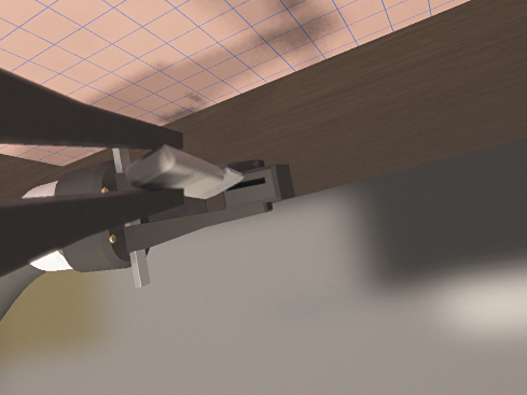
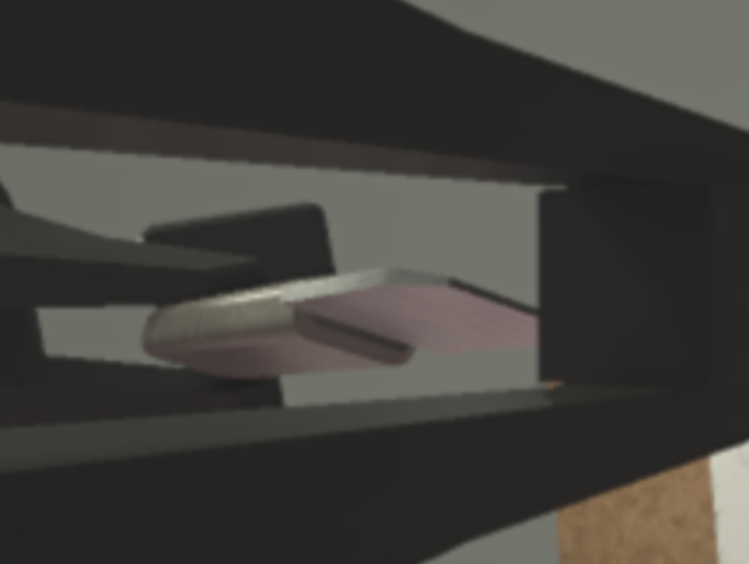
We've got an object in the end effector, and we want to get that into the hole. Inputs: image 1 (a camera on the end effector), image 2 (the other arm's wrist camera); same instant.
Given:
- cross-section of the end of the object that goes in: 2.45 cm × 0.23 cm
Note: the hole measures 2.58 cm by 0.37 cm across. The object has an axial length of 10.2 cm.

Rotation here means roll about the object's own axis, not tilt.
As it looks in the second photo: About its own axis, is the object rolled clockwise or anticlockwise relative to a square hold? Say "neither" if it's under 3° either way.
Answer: Clockwise

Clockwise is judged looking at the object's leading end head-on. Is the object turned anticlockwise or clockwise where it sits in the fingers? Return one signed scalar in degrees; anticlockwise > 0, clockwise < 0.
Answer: -29
